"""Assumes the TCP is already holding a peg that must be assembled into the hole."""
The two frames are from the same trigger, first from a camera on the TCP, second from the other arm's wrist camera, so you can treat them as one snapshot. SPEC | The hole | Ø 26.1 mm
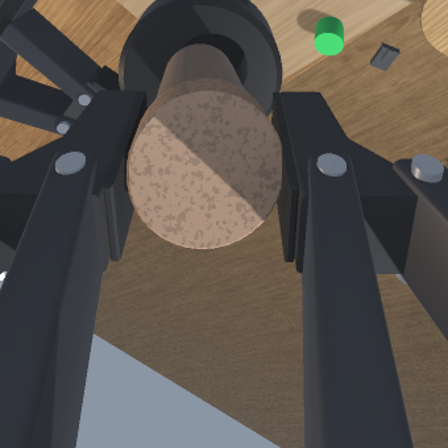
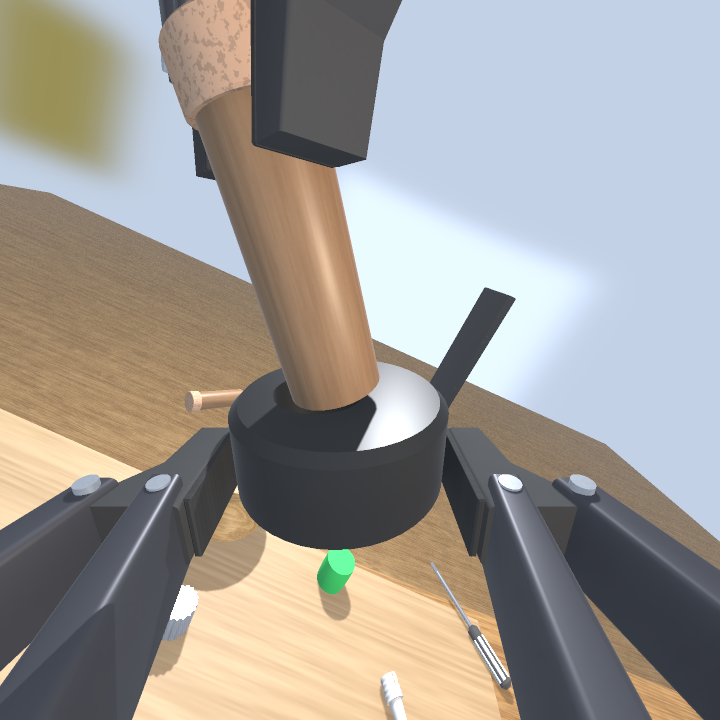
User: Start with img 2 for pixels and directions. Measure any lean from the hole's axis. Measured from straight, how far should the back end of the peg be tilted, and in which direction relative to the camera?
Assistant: 4°, away from the camera
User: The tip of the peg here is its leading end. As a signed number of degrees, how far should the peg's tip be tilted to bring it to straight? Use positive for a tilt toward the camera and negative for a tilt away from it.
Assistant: +4°
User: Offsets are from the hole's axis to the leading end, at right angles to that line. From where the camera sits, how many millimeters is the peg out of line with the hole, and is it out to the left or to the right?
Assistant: 4.5 mm, to the right
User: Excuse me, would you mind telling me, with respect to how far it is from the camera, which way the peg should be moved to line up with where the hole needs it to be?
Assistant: Farther from the camera
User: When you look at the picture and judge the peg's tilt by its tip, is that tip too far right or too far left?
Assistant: The tip is too far right.
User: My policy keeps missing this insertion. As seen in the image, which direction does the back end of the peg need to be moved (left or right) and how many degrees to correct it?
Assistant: Right, 13 degrees
